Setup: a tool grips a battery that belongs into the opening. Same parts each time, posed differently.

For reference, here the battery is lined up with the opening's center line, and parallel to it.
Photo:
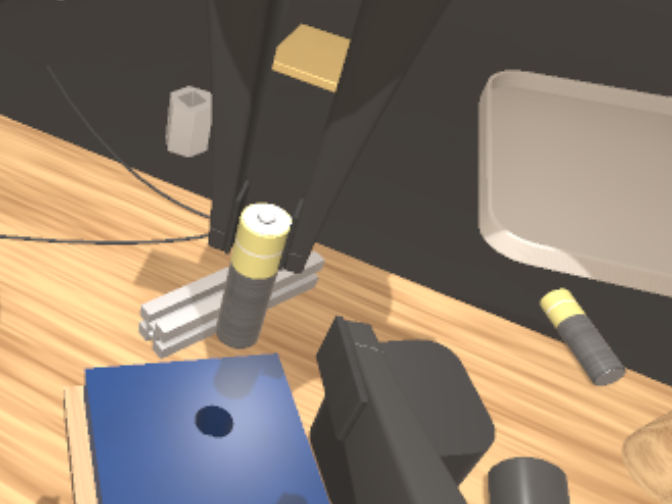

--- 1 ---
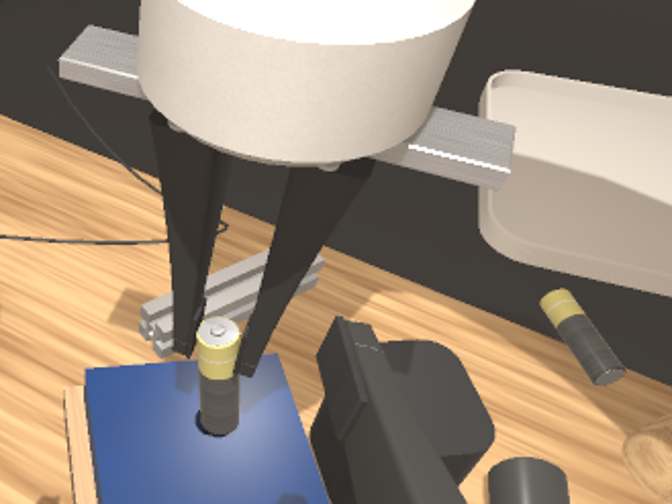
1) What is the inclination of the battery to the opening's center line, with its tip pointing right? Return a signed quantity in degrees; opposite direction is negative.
9
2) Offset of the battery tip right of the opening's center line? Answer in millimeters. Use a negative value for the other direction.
2.0
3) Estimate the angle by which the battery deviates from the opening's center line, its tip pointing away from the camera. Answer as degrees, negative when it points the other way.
0
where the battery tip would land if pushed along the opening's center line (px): (219, 423)
